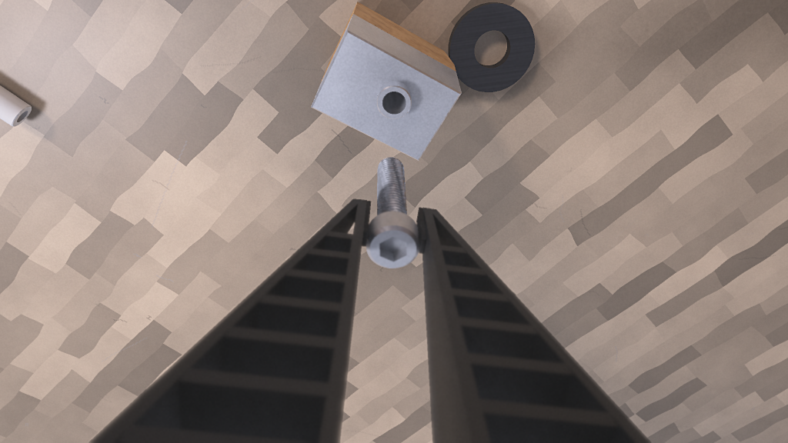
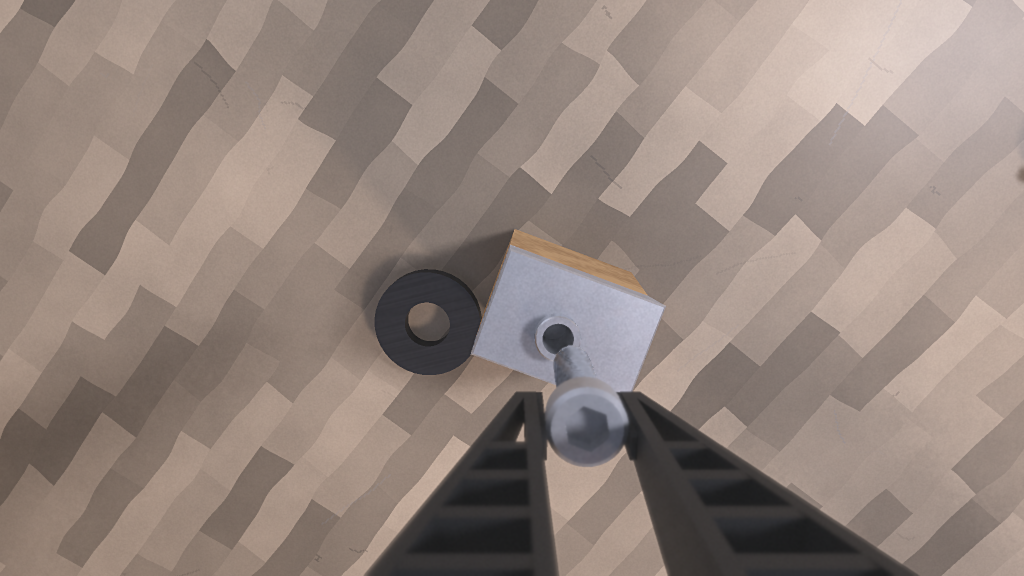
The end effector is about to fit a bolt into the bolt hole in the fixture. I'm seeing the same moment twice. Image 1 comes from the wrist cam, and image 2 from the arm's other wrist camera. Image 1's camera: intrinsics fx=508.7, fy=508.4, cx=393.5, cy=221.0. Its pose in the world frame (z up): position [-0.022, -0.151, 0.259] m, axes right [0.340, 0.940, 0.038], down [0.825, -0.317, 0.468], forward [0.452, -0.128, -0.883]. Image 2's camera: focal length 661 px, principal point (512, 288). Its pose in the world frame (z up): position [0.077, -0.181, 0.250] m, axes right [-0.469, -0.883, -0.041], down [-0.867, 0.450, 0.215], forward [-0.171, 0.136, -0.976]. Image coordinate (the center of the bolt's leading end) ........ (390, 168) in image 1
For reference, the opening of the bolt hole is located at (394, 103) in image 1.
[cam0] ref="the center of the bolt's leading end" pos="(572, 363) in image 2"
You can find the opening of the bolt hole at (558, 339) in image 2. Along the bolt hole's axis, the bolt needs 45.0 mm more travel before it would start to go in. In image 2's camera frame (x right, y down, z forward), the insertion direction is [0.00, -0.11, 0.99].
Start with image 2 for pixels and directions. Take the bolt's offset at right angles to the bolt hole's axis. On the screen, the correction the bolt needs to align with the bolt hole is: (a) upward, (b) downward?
(b) downward
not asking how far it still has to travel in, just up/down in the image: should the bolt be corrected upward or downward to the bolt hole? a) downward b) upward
a
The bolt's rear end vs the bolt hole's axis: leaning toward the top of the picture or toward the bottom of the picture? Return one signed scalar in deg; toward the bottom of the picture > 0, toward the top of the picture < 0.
1
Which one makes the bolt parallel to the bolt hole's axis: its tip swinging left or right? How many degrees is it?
left, 2 deg
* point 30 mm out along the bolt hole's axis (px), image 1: (392, 137)
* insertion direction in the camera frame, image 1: [0.02, -0.56, 0.83]
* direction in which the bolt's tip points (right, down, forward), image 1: [-0.02, -0.55, 0.84]
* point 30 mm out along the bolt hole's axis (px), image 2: (567, 362)
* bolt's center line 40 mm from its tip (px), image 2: (586, 426)
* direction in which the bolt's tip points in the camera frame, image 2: [0.03, -0.12, 0.99]
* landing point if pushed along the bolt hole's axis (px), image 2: (557, 327)
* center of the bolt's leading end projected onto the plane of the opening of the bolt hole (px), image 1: (393, 111)
